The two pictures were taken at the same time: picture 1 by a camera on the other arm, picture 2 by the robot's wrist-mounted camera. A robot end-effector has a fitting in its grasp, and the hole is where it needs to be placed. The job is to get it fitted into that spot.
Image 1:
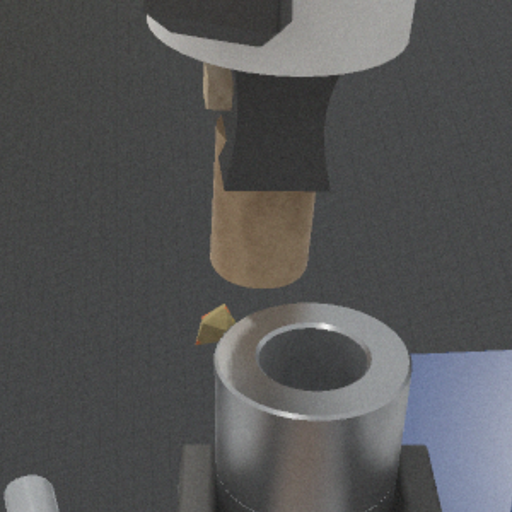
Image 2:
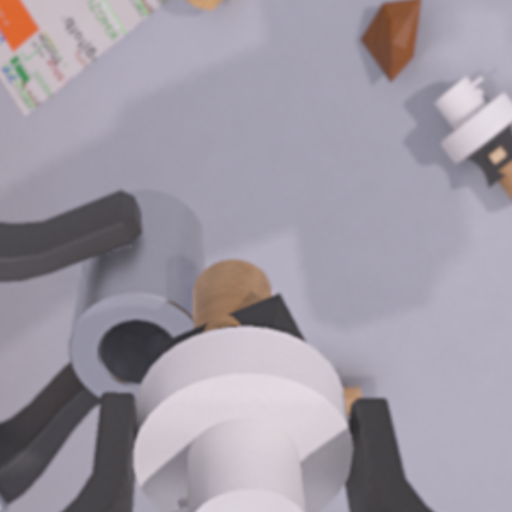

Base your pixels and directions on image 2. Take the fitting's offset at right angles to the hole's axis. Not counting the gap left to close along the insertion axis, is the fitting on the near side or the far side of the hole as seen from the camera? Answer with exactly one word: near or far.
near
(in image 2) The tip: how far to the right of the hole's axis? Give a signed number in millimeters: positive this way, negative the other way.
16
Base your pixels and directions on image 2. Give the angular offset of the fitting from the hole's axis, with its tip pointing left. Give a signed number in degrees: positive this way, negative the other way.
1
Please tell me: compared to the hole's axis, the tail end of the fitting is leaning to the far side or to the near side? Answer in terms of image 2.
Far side
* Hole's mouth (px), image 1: x=313, y=355
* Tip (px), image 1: x=258, y=263
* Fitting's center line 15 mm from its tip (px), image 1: x=267, y=155
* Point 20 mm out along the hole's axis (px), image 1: x=323, y=201
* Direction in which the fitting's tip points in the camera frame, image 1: [-0.06, 0.72, 0.70]
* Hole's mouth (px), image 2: x=137, y=354
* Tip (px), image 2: x=232, y=291
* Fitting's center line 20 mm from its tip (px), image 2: x=237, y=366
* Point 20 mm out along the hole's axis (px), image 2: x=132, y=425
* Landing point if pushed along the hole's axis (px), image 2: x=231, y=288
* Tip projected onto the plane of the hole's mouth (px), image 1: x=258, y=269
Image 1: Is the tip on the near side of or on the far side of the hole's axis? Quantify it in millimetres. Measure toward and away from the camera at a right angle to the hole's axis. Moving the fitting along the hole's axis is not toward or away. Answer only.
19 mm to the far side
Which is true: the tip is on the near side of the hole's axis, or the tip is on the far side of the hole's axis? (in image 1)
Far side
